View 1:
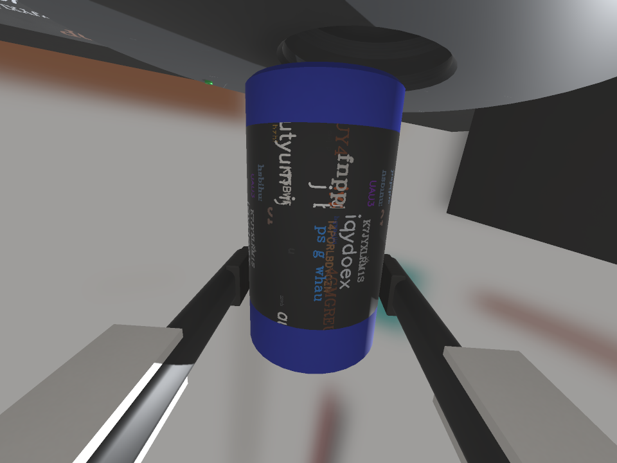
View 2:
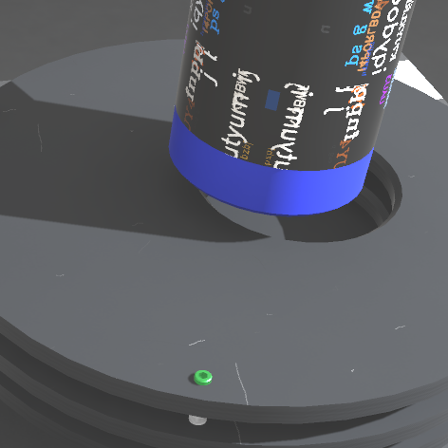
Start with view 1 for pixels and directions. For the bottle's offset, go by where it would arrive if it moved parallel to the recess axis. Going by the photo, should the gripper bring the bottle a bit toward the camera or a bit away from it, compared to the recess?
A bit away from the camera, 3 mm.
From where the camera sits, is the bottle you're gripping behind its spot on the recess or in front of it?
In front
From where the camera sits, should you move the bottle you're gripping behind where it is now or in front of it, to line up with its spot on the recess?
Behind
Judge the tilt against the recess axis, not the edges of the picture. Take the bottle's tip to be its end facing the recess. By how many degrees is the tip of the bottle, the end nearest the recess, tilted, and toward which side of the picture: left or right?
5° to the left
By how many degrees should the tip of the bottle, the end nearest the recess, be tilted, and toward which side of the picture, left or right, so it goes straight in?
5° to the right
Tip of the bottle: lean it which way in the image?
Right
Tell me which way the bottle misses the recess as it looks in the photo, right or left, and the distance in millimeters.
Left, 14 millimeters
